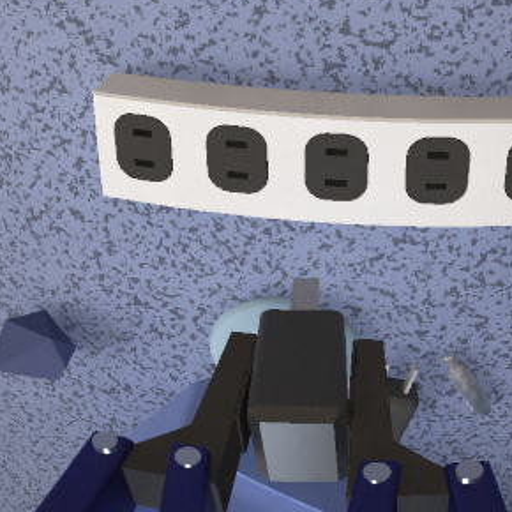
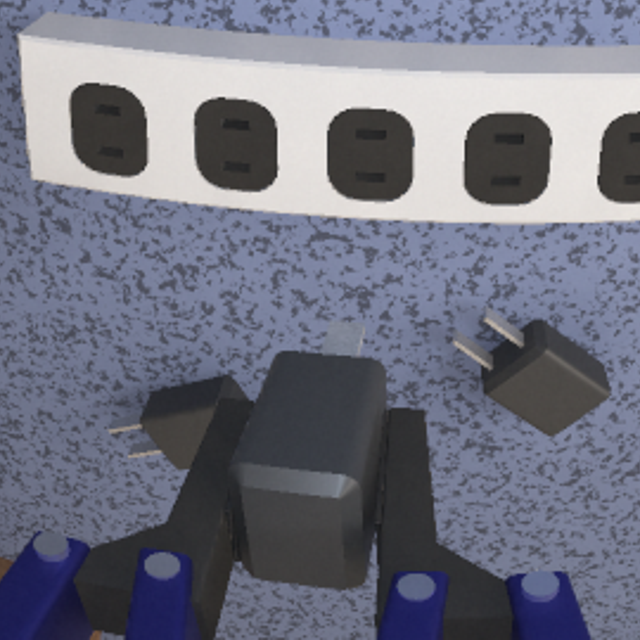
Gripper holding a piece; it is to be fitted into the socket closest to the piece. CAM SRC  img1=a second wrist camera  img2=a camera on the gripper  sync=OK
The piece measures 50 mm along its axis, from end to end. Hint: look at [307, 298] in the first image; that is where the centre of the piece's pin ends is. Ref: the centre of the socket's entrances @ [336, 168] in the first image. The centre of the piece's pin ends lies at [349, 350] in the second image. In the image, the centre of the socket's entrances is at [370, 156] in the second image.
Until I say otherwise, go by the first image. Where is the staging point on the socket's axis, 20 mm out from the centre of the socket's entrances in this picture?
[331, 195]

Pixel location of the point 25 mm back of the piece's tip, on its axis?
[304, 367]

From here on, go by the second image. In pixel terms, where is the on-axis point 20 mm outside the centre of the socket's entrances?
[364, 192]

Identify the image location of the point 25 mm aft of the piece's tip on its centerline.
[325, 434]

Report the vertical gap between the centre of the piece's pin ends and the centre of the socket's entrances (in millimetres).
78.8

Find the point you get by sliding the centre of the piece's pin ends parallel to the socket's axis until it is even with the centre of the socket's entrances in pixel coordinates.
[375, 166]

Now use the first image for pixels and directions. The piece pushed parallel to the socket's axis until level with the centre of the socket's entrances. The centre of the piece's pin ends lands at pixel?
[332, 160]

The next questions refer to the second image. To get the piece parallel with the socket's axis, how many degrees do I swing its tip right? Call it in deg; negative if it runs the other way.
-4

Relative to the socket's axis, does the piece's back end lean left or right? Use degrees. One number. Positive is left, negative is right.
4

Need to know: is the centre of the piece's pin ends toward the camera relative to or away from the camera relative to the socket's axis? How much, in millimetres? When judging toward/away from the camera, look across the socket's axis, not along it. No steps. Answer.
2.8 mm away

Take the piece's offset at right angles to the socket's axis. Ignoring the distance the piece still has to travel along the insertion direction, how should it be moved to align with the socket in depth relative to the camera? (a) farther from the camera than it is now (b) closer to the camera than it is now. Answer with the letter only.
b

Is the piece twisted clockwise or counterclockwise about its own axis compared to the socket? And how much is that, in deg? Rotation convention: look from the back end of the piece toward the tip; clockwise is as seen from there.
2° counterclockwise

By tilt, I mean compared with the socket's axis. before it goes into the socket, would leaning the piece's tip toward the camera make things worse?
no

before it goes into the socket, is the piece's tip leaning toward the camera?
no

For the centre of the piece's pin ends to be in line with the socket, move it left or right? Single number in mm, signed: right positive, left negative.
-1.6

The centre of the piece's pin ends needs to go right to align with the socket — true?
no

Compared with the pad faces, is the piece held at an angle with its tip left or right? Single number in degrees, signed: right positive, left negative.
4
